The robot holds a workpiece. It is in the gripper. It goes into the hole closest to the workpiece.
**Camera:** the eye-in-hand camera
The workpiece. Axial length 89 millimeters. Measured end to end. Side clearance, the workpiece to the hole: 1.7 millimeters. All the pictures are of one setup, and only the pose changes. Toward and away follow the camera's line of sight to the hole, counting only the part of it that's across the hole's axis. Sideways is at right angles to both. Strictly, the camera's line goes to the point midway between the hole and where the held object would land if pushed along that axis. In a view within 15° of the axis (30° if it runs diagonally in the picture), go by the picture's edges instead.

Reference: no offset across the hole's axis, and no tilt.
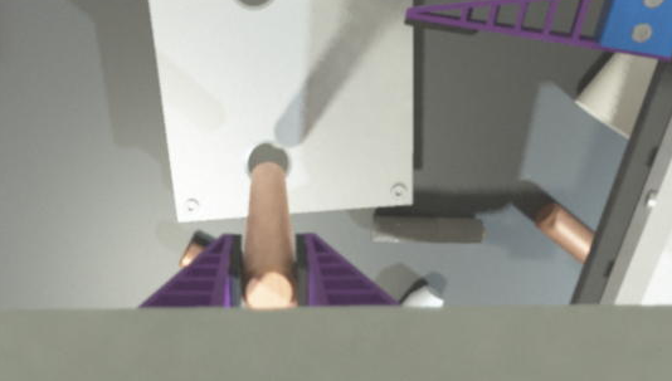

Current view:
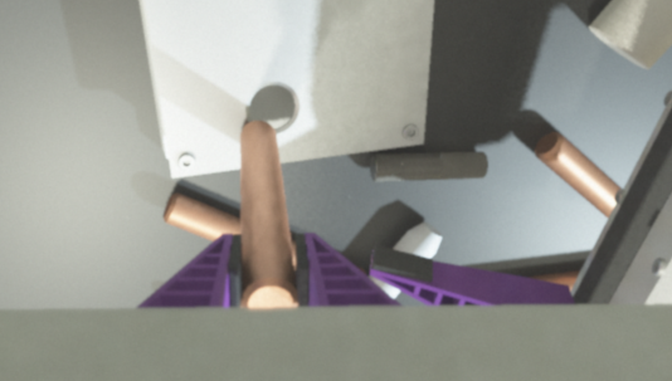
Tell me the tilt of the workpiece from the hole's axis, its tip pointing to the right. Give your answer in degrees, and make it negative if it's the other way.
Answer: 8

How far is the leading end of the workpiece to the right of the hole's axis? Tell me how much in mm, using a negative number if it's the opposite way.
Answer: -8.5

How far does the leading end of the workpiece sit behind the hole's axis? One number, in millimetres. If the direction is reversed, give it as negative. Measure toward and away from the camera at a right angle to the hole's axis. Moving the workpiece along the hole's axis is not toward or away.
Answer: 5.5
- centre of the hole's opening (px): [273, 108]

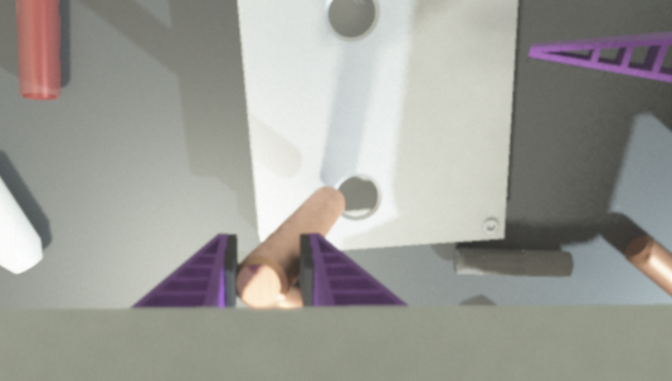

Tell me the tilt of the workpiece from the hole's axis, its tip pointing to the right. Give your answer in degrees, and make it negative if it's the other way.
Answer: 12

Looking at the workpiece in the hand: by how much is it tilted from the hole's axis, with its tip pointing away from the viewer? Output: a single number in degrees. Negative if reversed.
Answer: 11

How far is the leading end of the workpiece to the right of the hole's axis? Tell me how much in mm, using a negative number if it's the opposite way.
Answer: -10.4

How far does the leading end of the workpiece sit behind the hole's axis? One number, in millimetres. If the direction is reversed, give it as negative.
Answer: -6.0
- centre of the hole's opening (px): [357, 197]

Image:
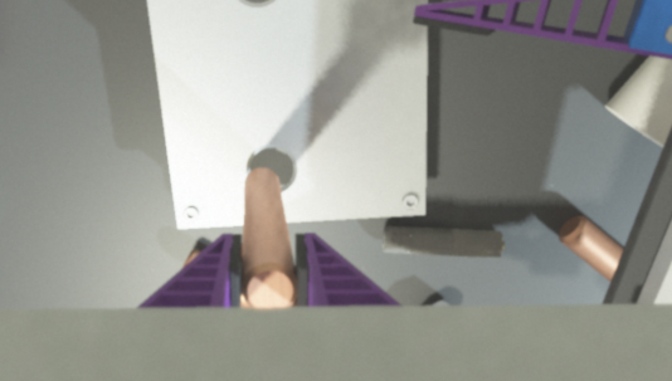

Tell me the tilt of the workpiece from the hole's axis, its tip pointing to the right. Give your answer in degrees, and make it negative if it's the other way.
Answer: -4

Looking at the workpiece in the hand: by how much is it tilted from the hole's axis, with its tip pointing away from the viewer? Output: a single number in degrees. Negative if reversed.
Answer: 2

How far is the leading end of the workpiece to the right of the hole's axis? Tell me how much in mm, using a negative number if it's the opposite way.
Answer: -2.5

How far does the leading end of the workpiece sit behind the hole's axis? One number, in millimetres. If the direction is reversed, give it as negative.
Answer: 3.6
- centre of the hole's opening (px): [271, 169]

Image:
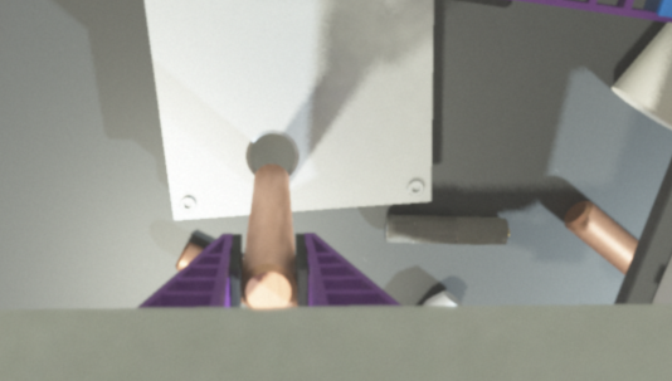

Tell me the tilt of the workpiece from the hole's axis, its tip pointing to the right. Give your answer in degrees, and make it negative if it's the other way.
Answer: 1

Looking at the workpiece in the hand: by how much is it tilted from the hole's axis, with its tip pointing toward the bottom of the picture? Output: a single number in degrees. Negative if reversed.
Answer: 0

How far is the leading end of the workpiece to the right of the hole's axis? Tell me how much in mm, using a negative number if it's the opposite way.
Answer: -0.2

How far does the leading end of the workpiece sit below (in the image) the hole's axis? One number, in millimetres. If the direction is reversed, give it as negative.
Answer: 8.4
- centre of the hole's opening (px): [272, 156]

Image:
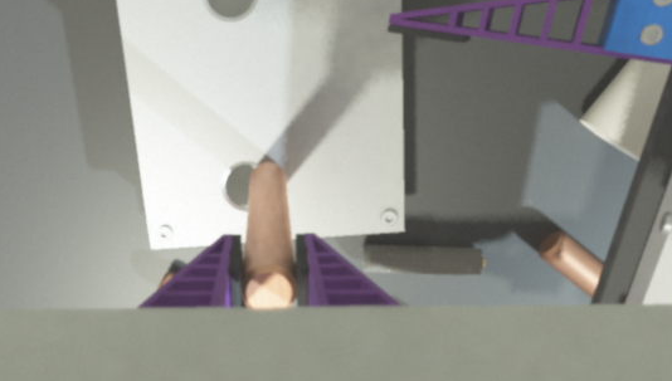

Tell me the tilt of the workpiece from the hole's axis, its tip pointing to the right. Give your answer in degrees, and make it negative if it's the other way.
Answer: -1

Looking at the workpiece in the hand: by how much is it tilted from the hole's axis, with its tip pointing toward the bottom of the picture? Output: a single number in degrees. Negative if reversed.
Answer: -3

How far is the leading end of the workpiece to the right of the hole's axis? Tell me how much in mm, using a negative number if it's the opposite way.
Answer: 7.2

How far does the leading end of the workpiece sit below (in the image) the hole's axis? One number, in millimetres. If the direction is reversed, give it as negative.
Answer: -3.0
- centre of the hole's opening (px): [247, 186]

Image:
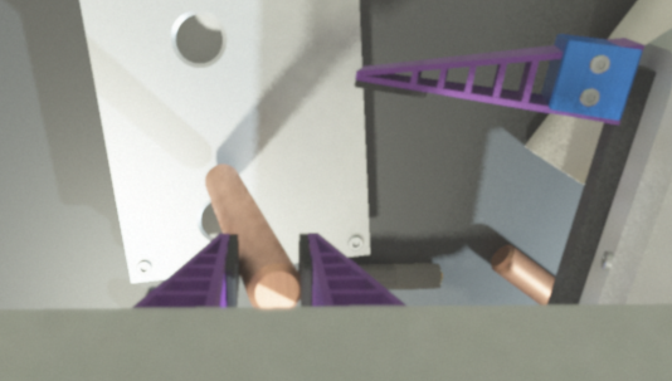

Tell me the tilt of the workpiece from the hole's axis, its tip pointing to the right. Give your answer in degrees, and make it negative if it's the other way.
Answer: -7

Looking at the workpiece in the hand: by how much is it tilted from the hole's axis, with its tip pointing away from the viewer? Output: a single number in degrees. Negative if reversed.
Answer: -1

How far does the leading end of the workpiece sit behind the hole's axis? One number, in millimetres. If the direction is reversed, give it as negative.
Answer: -17.3
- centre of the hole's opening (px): [221, 220]
